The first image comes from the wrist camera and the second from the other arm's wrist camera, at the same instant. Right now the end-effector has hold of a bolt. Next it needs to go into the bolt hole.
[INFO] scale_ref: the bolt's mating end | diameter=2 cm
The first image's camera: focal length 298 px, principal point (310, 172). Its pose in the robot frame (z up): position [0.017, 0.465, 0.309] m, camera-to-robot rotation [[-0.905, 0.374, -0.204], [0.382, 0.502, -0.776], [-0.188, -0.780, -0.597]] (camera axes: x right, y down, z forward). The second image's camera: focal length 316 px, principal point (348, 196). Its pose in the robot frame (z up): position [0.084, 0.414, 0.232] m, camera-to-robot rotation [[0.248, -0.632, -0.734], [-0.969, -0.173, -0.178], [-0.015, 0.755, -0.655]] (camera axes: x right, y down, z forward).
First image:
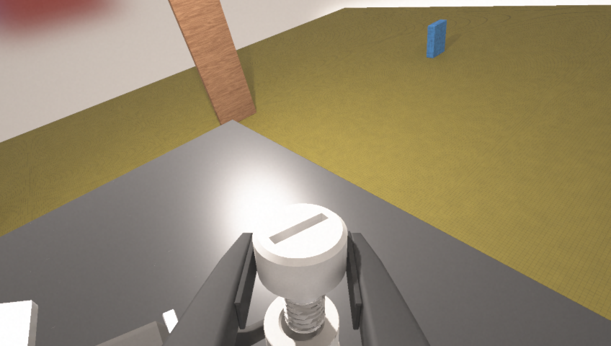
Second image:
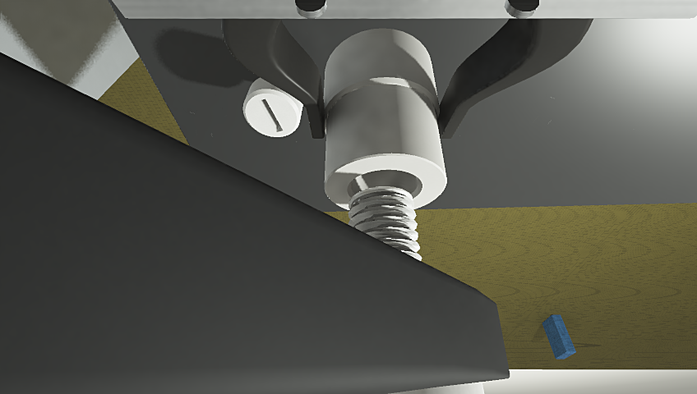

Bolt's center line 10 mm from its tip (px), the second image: (382, 231)
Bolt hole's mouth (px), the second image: (384, 189)
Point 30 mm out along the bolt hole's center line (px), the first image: (299, 275)
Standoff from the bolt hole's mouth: 3.2 mm
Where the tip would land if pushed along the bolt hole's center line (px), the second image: (379, 191)

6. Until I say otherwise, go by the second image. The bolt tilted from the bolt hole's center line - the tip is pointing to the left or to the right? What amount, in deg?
Left, 1.4°

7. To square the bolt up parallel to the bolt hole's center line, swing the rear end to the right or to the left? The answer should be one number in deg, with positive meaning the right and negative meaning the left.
-1.4
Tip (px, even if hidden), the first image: (304, 315)
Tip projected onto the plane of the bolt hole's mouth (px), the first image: (305, 319)
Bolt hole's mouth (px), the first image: (301, 319)

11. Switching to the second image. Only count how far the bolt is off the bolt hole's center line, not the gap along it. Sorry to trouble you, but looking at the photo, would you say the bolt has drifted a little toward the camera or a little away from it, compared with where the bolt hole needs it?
away
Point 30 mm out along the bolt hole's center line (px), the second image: (390, 290)
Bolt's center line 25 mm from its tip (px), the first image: (302, 278)
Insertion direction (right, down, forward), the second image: [0.00, -0.88, 0.47]

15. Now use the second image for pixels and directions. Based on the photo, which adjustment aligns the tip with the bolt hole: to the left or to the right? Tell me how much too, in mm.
Right, 1.4 mm

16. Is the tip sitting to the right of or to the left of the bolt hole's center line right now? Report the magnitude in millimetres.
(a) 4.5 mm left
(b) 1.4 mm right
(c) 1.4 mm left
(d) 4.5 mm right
c
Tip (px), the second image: (380, 201)

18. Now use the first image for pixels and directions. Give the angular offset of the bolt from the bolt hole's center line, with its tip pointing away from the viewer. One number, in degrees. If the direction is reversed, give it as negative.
-1.2
